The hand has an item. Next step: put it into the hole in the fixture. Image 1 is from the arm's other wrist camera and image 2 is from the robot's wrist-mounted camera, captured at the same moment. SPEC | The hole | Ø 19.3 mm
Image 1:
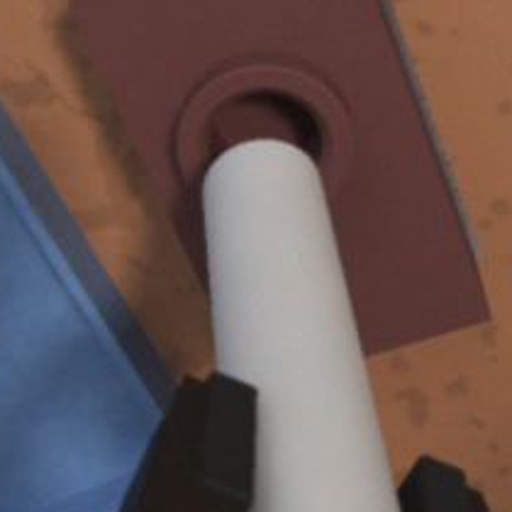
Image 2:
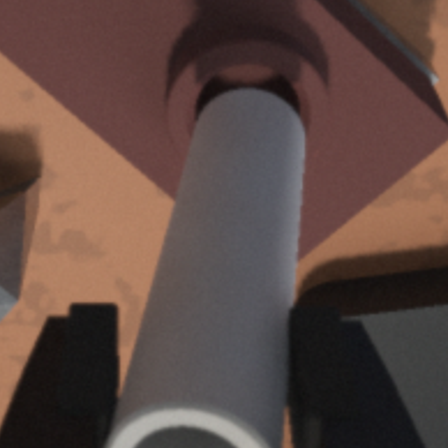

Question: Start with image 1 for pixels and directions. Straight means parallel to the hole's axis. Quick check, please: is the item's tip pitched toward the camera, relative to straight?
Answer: Yes
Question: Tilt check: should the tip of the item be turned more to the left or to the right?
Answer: right
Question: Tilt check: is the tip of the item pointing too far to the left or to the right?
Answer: left
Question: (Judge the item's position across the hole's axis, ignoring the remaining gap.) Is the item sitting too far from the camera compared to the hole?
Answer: Yes
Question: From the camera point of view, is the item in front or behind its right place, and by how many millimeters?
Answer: Behind, 2 mm
